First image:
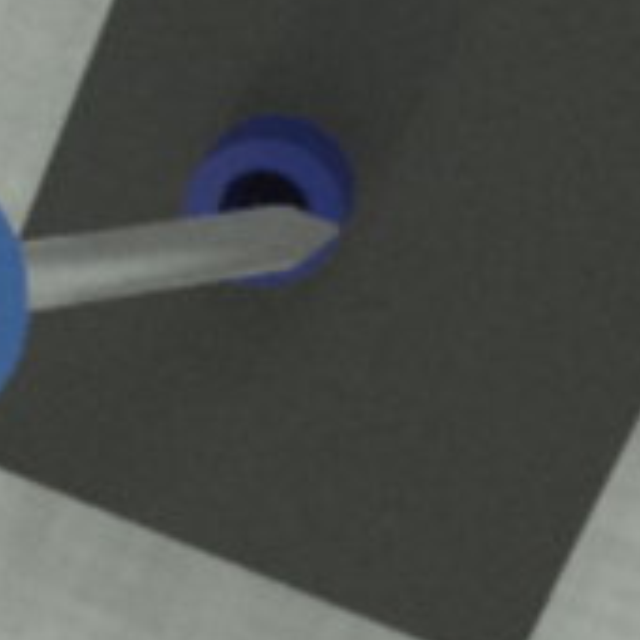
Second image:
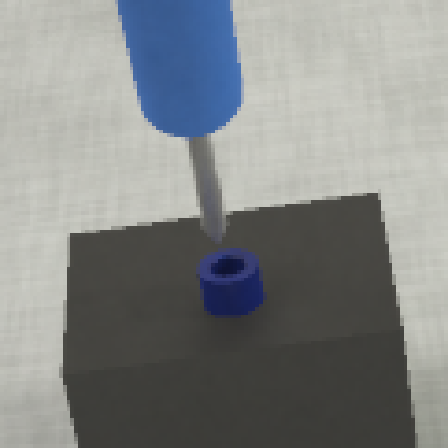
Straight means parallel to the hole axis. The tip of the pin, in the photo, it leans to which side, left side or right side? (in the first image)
right
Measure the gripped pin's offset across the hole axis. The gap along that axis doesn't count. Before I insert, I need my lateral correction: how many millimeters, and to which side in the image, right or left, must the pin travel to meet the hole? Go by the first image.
4 mm, left
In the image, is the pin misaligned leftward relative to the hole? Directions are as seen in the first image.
No
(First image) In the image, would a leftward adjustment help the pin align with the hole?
Yes
